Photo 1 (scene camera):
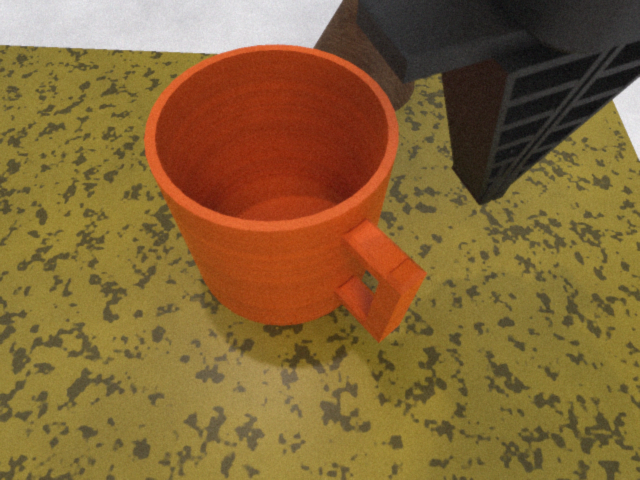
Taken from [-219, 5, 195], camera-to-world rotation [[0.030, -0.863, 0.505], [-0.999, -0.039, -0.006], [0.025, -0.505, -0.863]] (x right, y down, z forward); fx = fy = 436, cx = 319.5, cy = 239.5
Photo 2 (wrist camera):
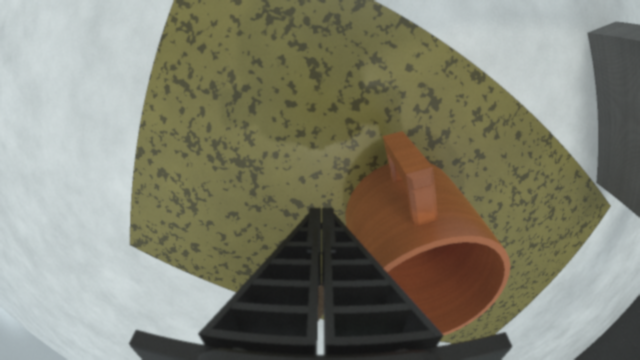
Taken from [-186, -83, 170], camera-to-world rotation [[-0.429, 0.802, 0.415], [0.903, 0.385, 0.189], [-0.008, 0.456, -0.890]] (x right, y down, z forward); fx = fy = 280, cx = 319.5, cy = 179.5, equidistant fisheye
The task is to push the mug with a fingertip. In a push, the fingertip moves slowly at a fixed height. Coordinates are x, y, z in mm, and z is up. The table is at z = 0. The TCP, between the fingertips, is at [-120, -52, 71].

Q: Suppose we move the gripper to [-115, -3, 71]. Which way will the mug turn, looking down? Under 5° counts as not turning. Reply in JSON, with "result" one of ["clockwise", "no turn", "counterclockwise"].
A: {"result": "no turn"}

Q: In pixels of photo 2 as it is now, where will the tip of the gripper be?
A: [403, 263]

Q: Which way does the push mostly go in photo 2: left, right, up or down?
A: right

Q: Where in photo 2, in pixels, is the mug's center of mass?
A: [414, 236]

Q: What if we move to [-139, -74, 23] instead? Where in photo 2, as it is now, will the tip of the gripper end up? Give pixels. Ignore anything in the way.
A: [298, 132]

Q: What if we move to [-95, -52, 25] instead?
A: [304, 210]

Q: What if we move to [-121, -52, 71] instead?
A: [321, 223]

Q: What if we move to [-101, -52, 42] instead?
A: [307, 218]

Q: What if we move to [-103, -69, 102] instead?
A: [258, 289]

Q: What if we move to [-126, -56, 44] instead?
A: [320, 181]

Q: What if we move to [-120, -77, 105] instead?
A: [251, 257]

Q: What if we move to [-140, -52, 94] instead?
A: [347, 221]
